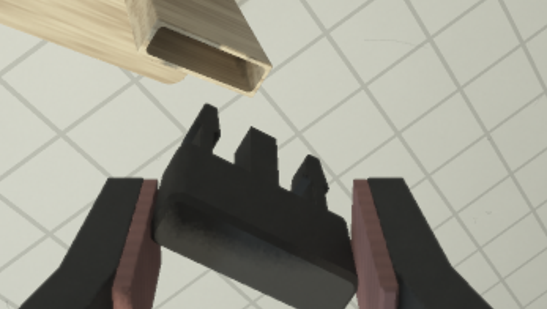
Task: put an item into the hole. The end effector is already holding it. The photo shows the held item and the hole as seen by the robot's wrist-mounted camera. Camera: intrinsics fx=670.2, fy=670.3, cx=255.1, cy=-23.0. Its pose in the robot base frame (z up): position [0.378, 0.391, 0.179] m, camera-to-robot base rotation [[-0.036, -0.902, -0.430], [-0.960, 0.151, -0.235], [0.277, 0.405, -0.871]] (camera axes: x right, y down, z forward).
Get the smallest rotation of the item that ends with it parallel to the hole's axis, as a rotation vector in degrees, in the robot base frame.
[16, -11, 0]

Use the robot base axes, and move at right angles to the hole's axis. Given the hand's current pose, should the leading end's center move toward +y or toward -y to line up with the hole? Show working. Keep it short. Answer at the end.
Move to the right ≈ -2.3 mm, along [0.28, -0.96, 0.00]
Move away from the viewer ≈ -3.8 mm, along [-0.96, -0.28, 0.00]
y: -2.3 × -0.96 + -3.8 × -0.28 = 3.3 mm
=> +y

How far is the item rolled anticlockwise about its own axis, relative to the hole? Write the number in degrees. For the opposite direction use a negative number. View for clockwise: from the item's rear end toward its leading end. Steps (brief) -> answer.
Across its leading end, its midline runs from (197, 115) to (311, 172)
Matched to the hole, that would run from (198, 114) to (310, 174)
So it's rolled about 2° anticlockwise
=> +2

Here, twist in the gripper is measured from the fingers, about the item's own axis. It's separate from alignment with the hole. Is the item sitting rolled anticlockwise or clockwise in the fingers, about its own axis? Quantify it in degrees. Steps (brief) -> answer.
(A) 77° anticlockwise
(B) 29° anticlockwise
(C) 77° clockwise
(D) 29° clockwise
Across its leading end, its midline runs from (197, 115) to (311, 172)
Square in the fingers, that would run from (190, 144) to (320, 144)
So it's rolled about 29° clockwise
=> D

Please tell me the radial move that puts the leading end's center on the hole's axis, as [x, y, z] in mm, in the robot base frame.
[3.0, 3.3, 0.0]

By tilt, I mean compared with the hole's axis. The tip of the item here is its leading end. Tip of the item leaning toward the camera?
No

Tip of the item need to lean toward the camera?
Yes

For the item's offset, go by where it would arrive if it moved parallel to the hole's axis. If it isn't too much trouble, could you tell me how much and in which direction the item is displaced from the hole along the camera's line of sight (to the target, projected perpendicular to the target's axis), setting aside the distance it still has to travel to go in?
3.8 mm away from the camera

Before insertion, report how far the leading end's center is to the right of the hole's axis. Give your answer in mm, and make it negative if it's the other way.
+2.3

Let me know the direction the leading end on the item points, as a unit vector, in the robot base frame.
[-0.18, -0.27, -0.95]

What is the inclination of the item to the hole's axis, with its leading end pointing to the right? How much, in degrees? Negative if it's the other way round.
+12
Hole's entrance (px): (207, 60)
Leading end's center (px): (255, 144)
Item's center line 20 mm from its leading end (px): (255, 200)
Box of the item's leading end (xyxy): [189, 101, 320, 186]
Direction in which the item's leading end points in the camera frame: [0.00, -0.26, 0.97]
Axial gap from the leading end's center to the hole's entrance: 30.1 mm
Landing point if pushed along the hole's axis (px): (221, 68)
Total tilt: 19°
